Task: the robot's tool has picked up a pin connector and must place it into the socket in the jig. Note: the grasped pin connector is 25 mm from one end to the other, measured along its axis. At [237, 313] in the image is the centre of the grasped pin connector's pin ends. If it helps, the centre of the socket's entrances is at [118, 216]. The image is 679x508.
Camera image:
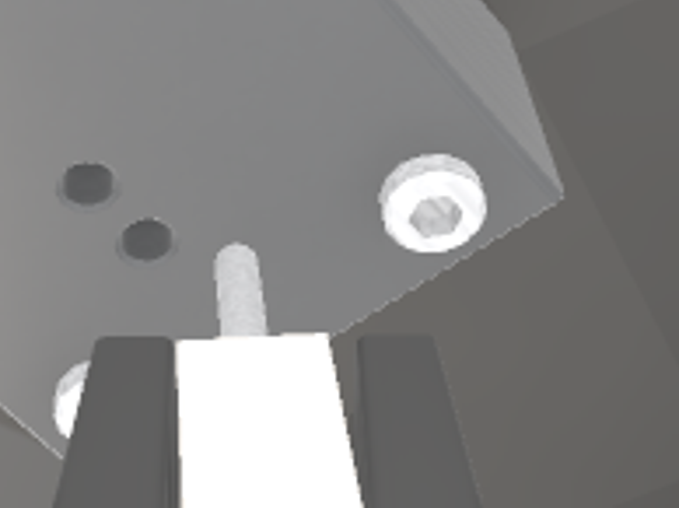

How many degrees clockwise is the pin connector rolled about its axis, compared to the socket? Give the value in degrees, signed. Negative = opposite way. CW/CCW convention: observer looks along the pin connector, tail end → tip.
+36
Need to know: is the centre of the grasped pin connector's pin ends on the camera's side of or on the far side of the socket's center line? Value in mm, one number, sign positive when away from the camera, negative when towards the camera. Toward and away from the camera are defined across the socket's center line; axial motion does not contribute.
-3.2
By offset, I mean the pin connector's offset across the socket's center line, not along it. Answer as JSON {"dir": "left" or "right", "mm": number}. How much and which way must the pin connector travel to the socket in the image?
{"dir": "left", "mm": 5.8}
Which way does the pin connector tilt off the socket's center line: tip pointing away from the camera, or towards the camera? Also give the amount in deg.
15° away
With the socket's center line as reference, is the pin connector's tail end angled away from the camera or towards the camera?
Towards
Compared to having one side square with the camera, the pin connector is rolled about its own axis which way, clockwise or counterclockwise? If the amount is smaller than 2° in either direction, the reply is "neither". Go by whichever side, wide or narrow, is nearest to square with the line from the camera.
Clockwise
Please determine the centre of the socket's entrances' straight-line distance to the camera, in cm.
9.5 cm
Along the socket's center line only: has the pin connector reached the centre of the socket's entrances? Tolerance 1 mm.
No
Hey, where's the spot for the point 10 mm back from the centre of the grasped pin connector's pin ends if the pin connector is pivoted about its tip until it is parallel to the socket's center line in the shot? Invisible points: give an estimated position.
[252, 494]
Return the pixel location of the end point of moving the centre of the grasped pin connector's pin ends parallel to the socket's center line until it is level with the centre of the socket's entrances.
[224, 163]
